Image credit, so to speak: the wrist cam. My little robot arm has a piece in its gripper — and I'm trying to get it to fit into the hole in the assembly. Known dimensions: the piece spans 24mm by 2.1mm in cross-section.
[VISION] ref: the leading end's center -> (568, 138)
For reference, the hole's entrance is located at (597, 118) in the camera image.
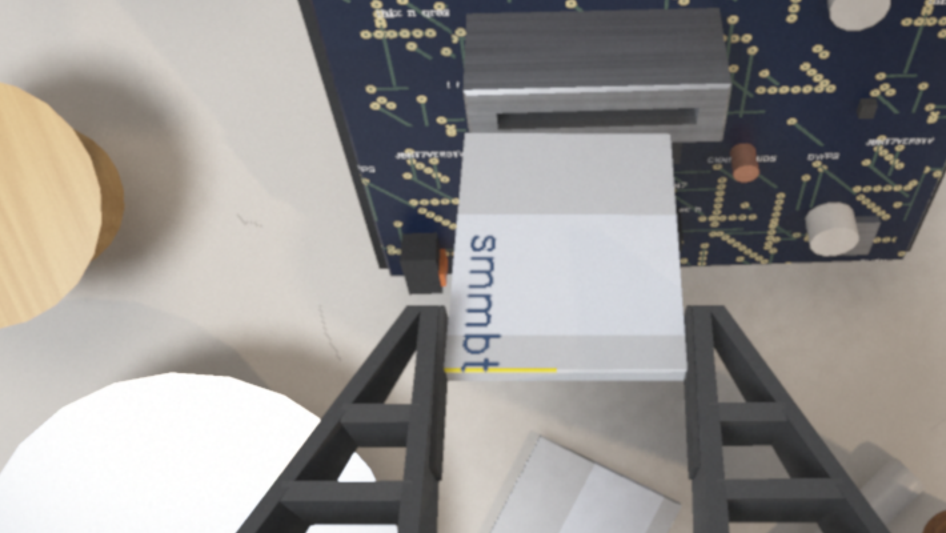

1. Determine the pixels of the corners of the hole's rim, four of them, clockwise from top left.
(496, 113), (699, 107), (697, 124), (497, 129)
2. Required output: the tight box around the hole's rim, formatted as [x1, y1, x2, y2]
[496, 107, 699, 129]
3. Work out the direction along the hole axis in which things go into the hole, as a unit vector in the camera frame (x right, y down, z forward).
[-0.05, -0.82, 0.57]
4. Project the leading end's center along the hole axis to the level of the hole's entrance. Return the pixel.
(566, 102)
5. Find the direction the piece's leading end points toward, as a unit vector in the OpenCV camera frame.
[-0.02, -0.81, 0.59]
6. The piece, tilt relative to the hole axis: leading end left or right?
right
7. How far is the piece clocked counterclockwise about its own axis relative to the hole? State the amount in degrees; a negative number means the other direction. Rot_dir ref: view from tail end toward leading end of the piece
-1
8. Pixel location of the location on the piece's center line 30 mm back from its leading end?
(566, 359)
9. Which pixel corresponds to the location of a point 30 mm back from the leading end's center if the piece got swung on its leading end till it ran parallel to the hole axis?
(576, 362)
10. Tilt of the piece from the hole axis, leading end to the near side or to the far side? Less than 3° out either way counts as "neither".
neither
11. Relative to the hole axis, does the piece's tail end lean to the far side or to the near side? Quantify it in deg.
near side, 1°
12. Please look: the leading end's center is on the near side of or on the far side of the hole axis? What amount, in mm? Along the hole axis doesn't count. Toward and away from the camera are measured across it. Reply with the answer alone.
near side, 3.1 mm
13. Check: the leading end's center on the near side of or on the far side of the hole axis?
near side
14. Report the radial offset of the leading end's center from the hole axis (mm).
4.9 mm
